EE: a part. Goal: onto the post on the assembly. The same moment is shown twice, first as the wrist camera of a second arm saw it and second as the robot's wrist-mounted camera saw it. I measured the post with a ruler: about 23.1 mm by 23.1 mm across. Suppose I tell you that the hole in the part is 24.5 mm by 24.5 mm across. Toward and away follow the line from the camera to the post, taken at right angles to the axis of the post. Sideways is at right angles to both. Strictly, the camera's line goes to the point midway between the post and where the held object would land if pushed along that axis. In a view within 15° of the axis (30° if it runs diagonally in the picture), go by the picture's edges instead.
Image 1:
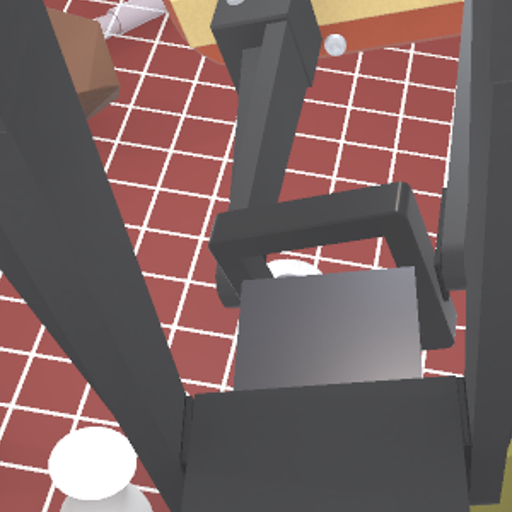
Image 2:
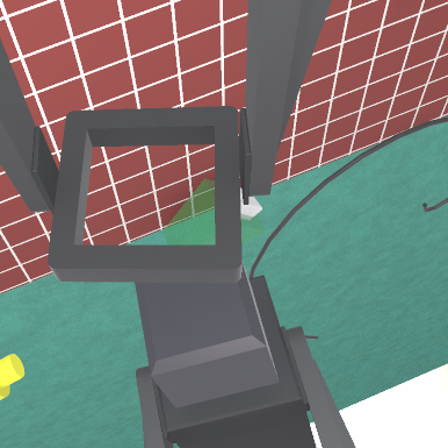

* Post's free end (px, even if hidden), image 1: (335, 325)
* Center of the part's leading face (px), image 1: (335, 298)
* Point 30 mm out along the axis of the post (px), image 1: (335, 196)
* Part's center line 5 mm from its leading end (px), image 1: (339, 275)
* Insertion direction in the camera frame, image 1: [-0.02, 0.80, -0.60]
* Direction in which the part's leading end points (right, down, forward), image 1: [-0.15, 0.86, -0.48]
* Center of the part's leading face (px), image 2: (150, 199)
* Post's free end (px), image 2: (193, 303)
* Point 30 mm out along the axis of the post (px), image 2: (154, 227)
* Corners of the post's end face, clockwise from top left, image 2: (140, 275), (228, 250), (252, 335), (156, 360)
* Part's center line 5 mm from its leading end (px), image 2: (147, 186)
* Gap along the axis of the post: 20.1 mm
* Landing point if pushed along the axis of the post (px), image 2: (175, 250)
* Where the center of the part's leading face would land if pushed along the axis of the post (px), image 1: (335, 387)

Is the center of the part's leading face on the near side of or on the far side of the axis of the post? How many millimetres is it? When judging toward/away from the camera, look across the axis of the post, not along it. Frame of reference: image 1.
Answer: Far side, 13.1 mm

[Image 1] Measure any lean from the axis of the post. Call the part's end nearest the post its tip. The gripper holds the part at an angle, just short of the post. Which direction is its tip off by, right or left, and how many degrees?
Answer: Left, 7.8 degrees

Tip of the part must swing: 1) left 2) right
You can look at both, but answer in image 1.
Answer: 2

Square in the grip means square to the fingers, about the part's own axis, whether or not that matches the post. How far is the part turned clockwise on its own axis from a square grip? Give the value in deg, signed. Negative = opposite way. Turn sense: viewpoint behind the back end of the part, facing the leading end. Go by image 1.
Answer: 4.2

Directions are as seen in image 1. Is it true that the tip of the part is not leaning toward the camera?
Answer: Yes

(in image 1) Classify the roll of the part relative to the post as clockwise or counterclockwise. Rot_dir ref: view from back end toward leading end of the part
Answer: Clockwise
